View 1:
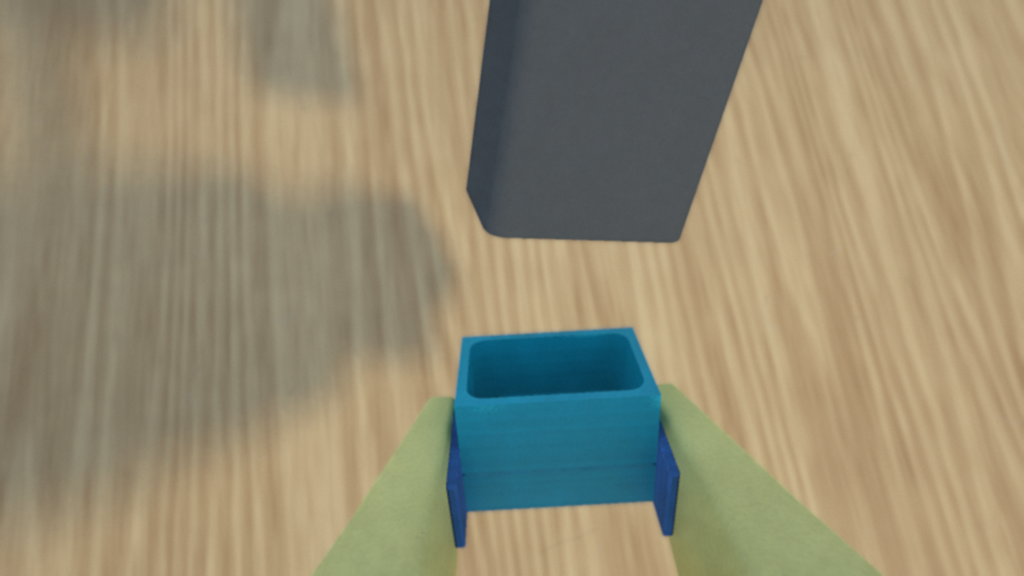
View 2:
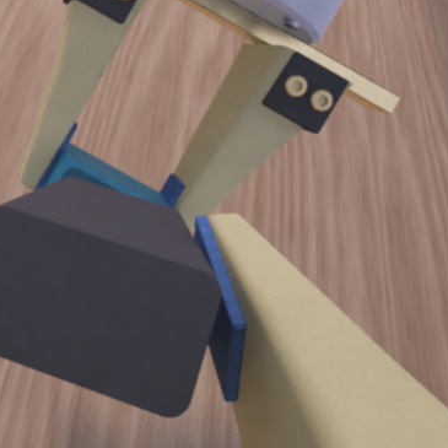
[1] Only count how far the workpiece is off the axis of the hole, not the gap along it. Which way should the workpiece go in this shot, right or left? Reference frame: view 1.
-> It should go left.

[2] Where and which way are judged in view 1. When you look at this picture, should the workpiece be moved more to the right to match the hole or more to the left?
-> left

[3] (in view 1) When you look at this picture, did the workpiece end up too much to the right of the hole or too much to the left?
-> right

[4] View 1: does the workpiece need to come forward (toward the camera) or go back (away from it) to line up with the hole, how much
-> back, 5.6 mm

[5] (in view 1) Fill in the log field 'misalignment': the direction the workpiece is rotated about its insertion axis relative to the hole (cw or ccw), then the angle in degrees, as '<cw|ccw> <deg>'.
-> ccw 13

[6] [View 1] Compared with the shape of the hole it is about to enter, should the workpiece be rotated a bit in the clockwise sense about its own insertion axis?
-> Yes

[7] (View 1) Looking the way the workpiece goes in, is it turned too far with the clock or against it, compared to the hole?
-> Against it

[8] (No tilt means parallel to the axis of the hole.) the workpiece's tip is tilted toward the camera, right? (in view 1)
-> no

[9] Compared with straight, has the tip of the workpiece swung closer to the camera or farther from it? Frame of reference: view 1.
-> farther

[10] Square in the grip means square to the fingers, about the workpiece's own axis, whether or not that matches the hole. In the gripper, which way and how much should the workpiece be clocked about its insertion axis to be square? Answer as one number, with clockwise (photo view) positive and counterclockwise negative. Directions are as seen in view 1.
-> -20°

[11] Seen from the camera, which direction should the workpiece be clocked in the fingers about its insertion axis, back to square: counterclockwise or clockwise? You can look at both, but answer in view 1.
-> counterclockwise

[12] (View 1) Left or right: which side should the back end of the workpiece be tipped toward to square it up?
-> Left

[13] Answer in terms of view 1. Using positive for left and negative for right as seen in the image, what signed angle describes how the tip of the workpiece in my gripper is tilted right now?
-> 13°

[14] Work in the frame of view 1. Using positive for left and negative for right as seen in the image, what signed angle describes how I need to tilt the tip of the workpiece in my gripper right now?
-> -13°
